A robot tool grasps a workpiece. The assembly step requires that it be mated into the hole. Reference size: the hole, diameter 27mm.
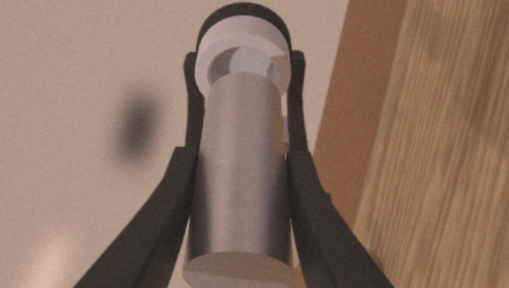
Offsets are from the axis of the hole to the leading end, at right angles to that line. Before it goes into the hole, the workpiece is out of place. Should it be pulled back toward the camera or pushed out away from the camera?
Pushed out
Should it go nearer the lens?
No
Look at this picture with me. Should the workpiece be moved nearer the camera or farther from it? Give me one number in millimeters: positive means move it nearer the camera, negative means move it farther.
-6 mm
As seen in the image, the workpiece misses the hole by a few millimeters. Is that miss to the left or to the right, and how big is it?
To the right, 1 mm
